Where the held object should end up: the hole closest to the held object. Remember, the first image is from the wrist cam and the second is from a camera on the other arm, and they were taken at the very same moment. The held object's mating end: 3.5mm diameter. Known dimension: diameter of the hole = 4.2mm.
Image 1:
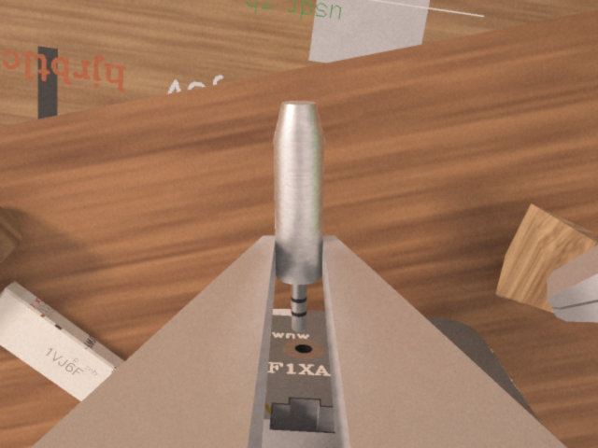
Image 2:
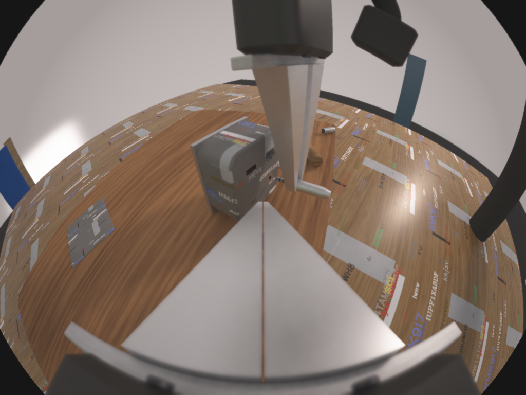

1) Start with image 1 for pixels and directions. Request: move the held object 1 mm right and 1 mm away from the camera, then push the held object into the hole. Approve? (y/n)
No. Tilt the held object's back end 4° right and 4° away from the camera, pivoting on its tip. Then make that move, and guide it straight in.
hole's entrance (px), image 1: (303, 348)
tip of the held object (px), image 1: (298, 329)
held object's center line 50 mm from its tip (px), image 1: (298, 110)
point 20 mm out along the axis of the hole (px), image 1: (309, 269)
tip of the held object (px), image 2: (275, 178)
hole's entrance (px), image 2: (270, 177)
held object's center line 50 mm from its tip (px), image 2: (328, 194)
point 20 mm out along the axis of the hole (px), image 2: (288, 185)
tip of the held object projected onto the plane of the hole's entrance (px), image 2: (270, 176)
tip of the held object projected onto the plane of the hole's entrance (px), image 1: (297, 349)
